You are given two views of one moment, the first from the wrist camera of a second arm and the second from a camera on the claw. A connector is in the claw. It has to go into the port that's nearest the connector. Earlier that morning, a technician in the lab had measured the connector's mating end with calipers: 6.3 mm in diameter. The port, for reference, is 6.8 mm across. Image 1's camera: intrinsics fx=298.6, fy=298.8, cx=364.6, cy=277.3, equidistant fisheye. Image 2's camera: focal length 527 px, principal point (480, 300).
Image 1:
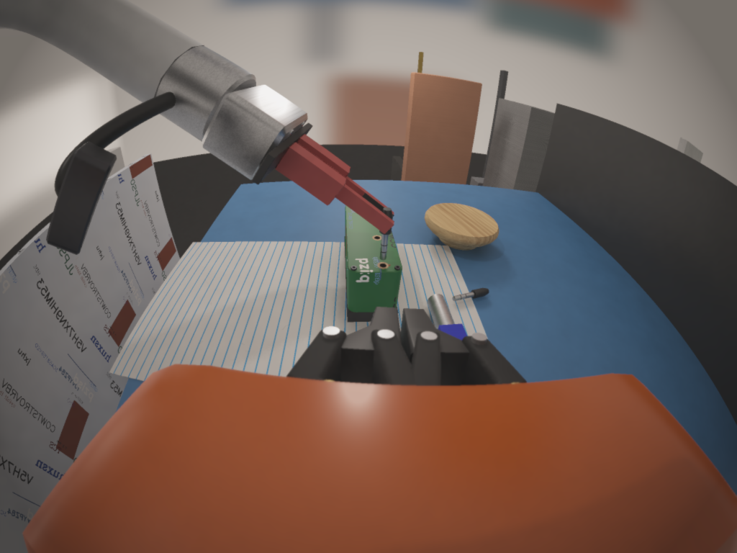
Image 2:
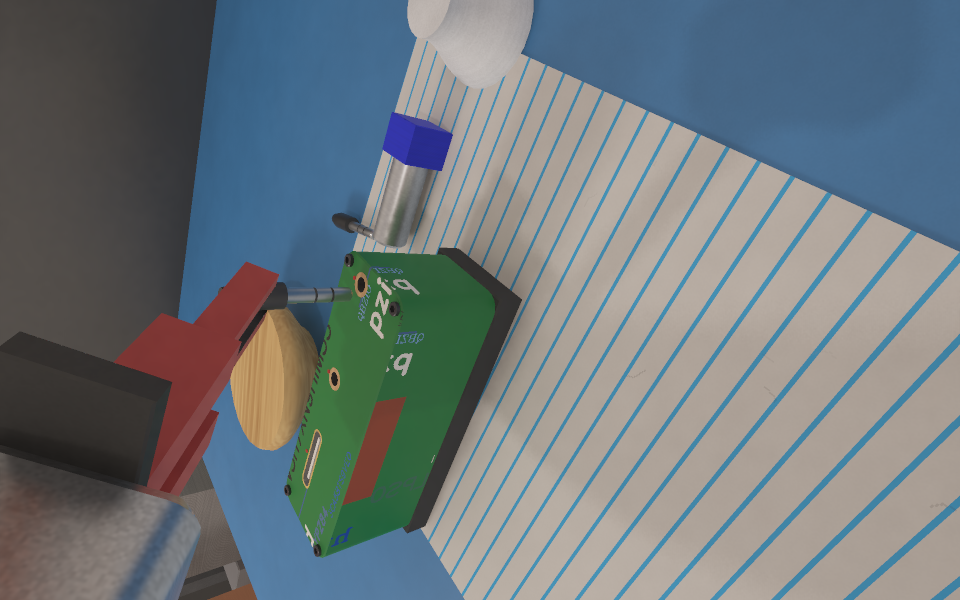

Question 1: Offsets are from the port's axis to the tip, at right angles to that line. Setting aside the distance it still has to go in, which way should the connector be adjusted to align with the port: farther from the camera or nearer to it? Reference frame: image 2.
Nearer

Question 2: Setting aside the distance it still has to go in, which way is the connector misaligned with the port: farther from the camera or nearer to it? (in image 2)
Farther

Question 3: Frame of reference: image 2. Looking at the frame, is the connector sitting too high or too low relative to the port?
Too low

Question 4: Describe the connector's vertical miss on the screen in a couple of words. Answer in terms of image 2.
Too far down
